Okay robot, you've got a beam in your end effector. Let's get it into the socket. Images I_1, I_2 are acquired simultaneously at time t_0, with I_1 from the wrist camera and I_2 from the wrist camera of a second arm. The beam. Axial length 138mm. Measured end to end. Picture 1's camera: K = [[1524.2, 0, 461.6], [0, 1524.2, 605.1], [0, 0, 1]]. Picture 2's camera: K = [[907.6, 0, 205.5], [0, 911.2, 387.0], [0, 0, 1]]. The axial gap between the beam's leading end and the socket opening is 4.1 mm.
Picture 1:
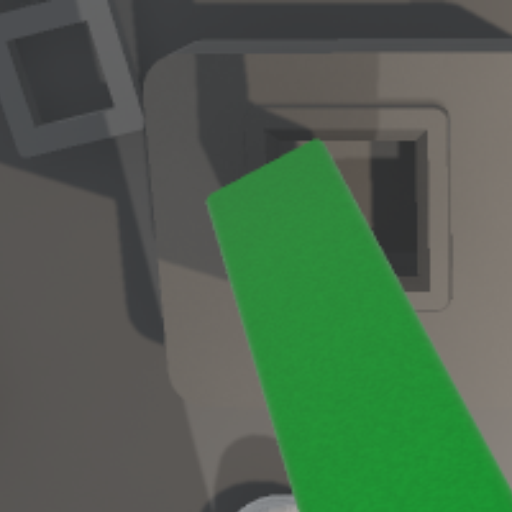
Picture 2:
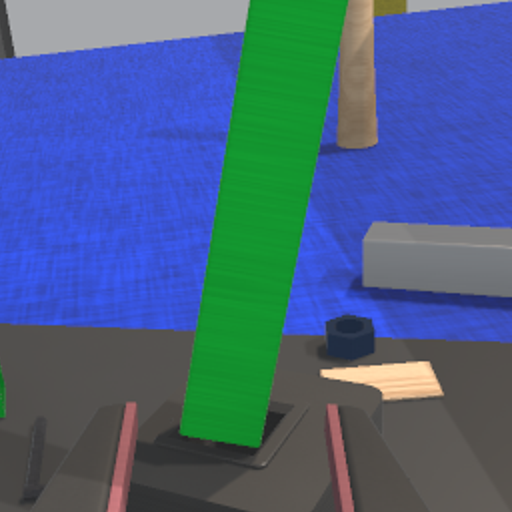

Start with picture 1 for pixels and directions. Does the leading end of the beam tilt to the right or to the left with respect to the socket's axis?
Left

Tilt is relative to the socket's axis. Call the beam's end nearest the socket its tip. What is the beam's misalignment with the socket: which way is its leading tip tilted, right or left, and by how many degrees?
Left, 15.1 degrees

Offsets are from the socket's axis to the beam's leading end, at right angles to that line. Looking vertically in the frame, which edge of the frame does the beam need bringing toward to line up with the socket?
The top edge

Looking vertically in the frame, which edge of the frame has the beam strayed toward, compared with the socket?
The bottom edge

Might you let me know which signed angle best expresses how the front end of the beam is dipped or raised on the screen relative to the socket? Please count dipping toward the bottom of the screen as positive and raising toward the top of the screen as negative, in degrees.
-8.0°

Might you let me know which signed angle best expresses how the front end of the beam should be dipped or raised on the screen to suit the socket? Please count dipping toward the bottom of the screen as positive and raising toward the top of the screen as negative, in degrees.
+8.0°

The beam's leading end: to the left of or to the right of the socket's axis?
Left

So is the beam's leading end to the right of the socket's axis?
No

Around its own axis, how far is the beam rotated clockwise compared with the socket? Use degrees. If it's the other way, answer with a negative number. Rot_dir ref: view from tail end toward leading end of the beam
-24.4

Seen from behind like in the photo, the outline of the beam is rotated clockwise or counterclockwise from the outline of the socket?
counterclockwise

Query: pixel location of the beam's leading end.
(292,224)

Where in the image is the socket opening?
(348,212)

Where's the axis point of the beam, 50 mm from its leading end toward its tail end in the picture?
(348,357)

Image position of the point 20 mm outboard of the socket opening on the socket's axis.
(335,239)

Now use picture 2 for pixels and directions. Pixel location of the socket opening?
(232,421)

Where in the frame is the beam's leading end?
(220,425)

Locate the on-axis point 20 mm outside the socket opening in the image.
(226,353)

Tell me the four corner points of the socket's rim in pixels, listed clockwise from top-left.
(215,394), (285,407), (252,450), (178,434)

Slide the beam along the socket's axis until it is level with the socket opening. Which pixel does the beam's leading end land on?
(222,438)

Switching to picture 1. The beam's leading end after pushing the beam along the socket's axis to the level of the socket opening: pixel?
(295,218)
